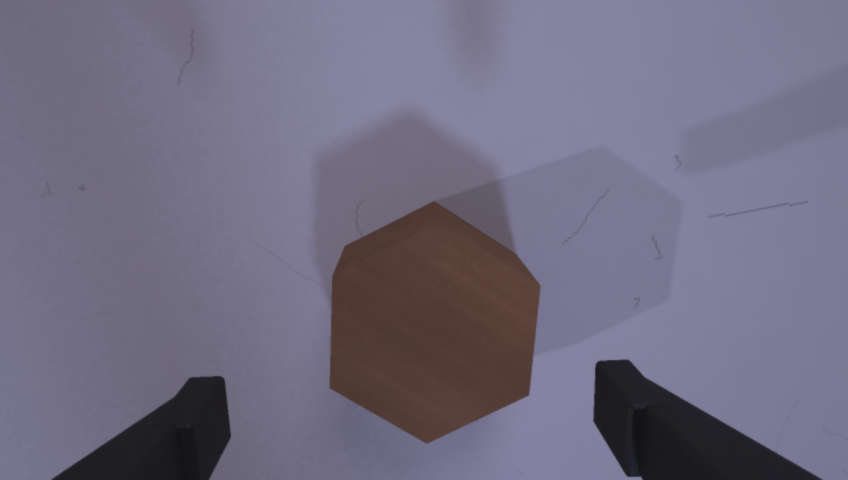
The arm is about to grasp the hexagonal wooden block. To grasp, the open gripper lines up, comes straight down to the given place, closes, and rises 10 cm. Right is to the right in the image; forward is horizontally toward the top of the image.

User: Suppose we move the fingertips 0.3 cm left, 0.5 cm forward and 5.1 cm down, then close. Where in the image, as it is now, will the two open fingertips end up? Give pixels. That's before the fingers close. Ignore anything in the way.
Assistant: (274, 285) and (517, 276)

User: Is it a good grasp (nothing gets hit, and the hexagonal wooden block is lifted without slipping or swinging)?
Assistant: No
